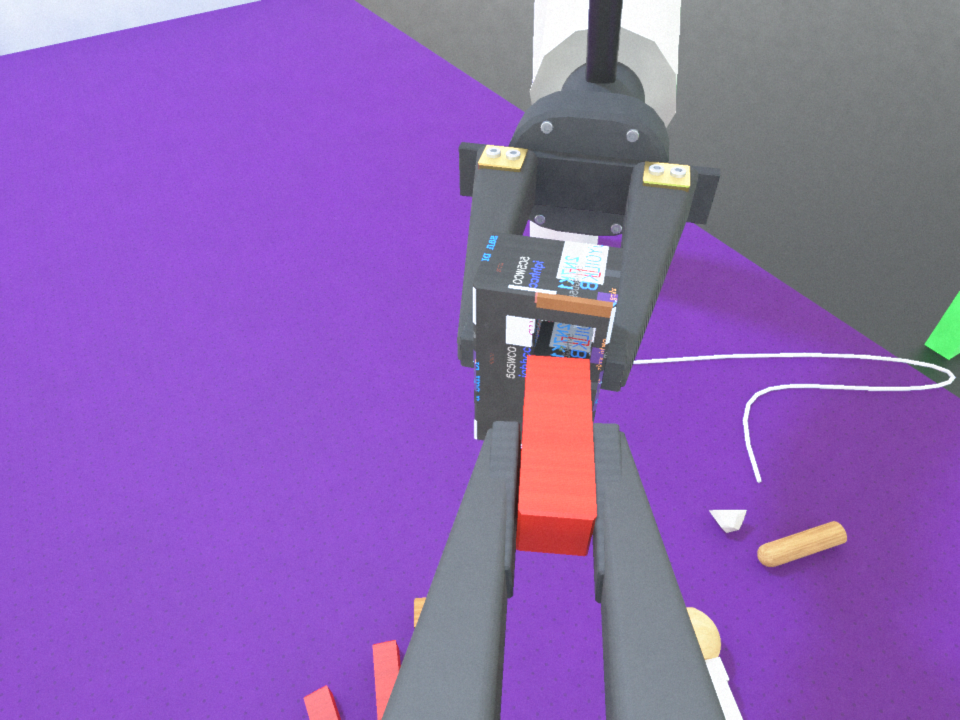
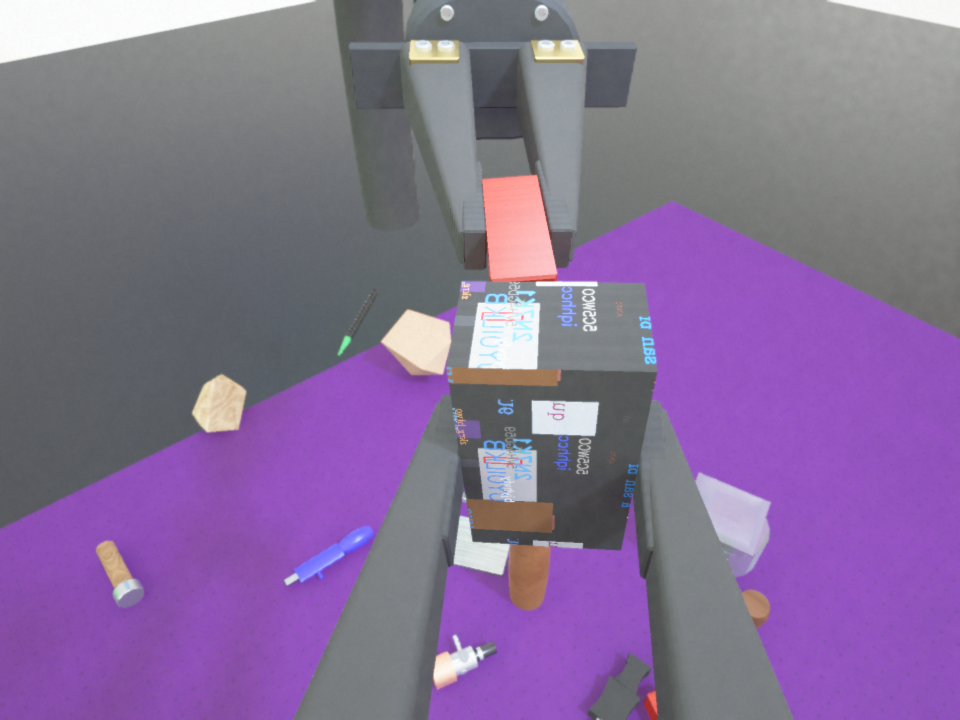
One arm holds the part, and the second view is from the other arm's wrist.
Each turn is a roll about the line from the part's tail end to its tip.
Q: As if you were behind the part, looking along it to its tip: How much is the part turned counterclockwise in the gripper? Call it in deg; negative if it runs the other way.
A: -4.4

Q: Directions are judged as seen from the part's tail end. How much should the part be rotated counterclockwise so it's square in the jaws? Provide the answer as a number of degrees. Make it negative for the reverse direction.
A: 4.4

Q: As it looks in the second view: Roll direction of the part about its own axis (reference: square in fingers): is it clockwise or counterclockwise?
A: Counterclockwise
